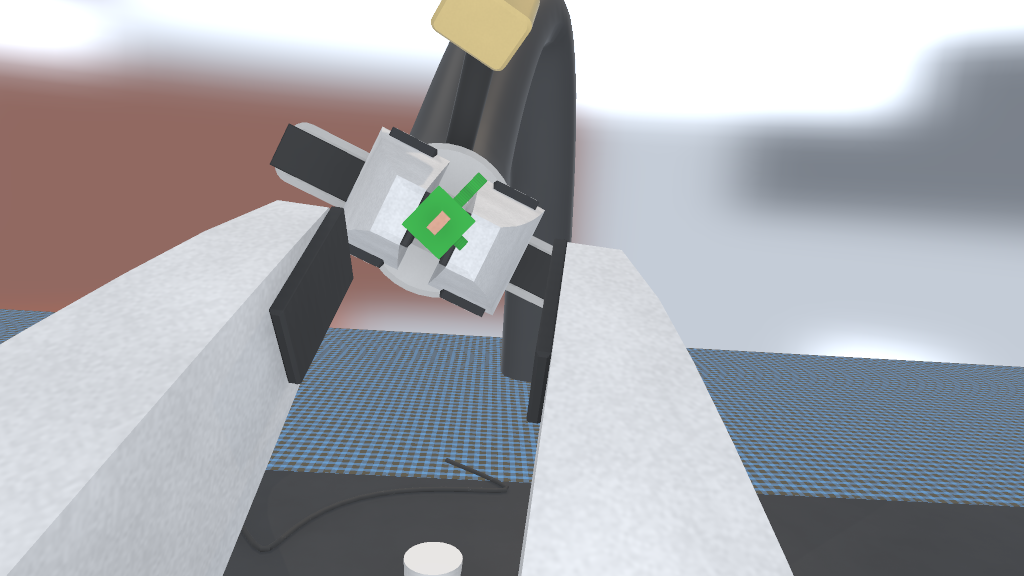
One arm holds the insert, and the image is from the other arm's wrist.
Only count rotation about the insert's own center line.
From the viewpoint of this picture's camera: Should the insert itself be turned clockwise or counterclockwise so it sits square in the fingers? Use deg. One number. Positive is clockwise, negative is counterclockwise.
-18
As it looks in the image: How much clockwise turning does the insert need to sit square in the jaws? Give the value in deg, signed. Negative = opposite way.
-18
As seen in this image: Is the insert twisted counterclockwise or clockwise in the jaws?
clockwise
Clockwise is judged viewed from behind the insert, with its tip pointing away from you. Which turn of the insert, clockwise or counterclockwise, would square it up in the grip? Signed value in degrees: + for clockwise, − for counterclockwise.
18
